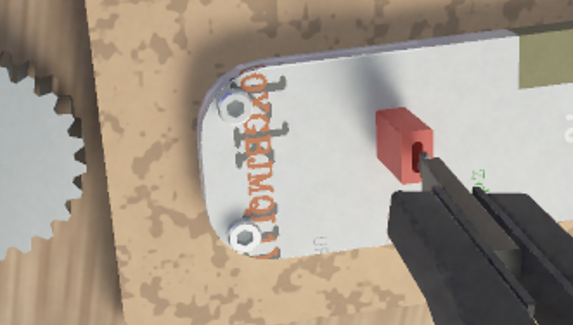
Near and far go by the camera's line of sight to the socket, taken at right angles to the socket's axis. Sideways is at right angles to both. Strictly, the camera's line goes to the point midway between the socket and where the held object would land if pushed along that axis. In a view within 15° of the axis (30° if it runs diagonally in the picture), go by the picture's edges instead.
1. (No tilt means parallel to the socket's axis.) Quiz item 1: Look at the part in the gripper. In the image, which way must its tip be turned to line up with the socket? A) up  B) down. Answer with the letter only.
B

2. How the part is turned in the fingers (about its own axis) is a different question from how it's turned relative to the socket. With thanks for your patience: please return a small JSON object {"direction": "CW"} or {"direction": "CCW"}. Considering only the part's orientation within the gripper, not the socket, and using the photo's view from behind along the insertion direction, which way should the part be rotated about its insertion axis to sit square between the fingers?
{"direction": "CW"}
